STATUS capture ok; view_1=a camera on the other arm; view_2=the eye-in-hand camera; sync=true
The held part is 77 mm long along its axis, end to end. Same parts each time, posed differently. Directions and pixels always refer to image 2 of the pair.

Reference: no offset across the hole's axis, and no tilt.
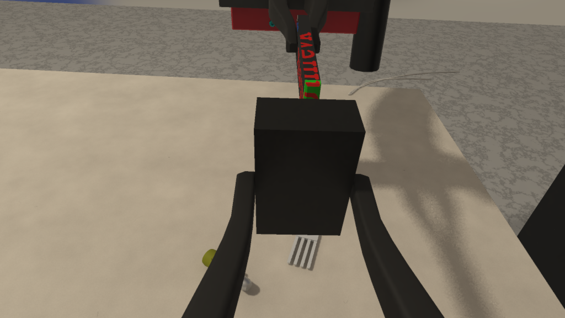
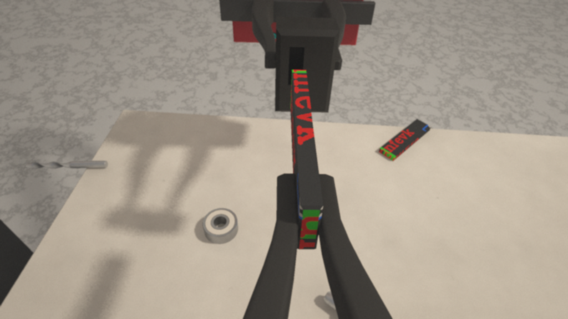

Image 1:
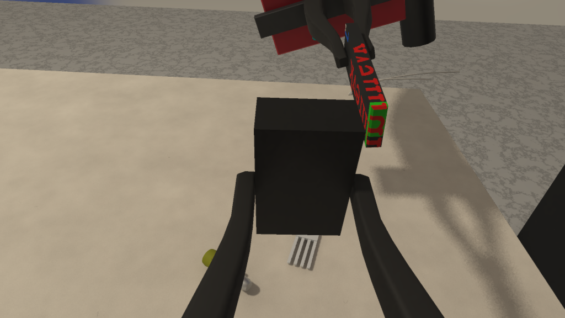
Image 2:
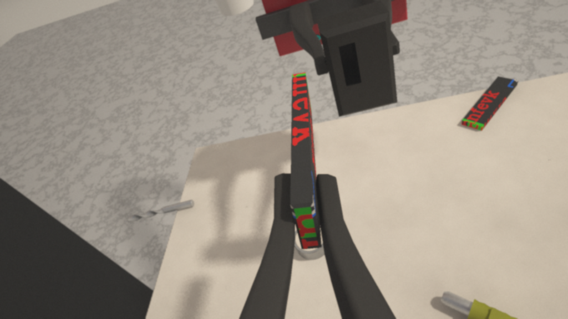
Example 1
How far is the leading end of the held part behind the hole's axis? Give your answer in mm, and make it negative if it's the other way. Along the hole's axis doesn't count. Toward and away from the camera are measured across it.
+1.8
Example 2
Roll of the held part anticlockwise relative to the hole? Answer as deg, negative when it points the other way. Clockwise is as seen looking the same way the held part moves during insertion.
-6
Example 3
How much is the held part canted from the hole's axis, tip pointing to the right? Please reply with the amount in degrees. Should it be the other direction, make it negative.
+1
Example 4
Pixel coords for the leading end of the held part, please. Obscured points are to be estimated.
(302, 92)
